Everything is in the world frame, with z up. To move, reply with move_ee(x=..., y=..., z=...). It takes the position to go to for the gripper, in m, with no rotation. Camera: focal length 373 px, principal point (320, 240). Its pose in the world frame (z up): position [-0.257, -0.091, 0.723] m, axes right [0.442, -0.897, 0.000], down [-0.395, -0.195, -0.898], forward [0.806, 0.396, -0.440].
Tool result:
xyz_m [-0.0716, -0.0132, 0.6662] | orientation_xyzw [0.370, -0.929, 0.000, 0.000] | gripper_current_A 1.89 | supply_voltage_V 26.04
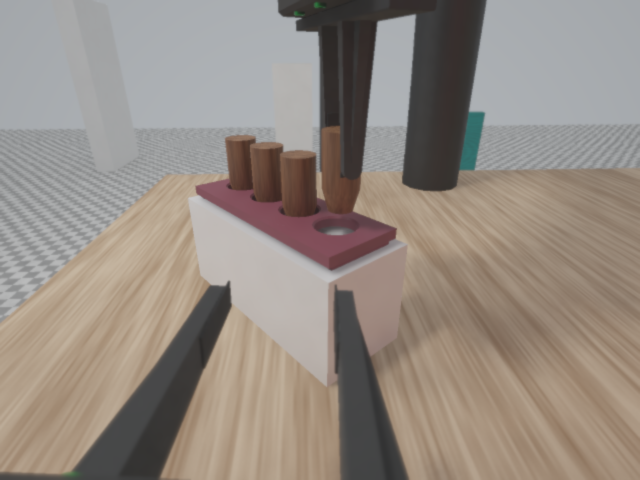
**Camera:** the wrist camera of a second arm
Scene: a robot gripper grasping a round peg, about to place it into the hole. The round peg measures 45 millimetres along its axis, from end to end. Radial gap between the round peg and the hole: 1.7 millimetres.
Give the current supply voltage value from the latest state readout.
26.04 V
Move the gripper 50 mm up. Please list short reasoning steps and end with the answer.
Now at [-0.0716, -0.0132, 0.6662]
Move by [0.0000, 0.0000, 0.0500]
x: -0.0716 + 0.0000 = -0.0716
y: -0.0132 + 0.0000 = -0.0132
z: 0.6662 + 0.0500 = 0.7162
So: move_ee(x=-0.0716, y=-0.0132, z=0.7162)
